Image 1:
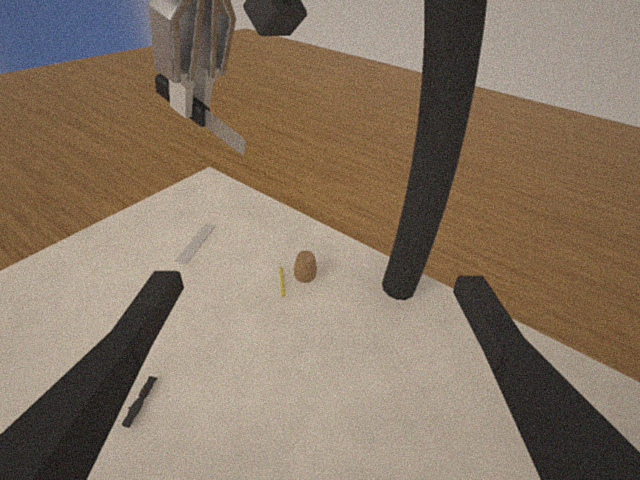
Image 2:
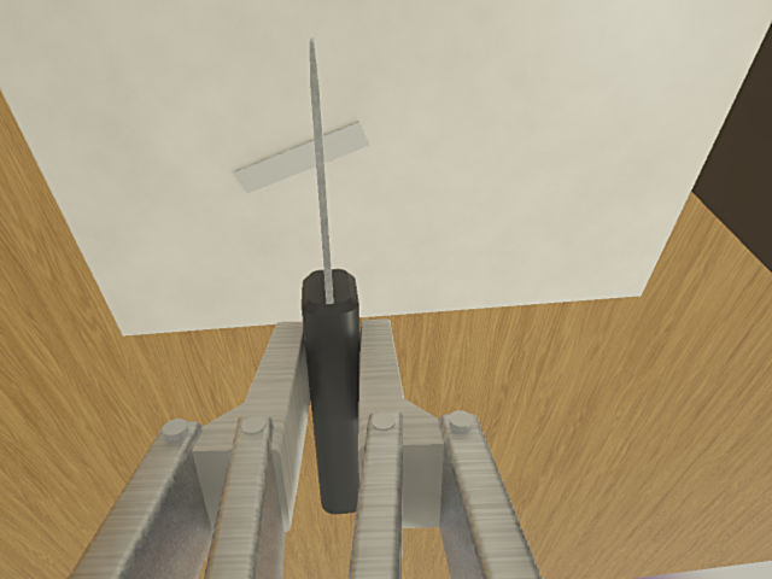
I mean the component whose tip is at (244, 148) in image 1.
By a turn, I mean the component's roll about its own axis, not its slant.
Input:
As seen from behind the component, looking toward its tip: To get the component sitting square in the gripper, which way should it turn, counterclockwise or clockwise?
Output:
Counterclockwise
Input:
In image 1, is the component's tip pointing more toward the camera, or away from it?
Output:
Toward
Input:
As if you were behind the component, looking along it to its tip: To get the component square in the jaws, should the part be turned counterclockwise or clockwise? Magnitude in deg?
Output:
5 degrees counterclockwise
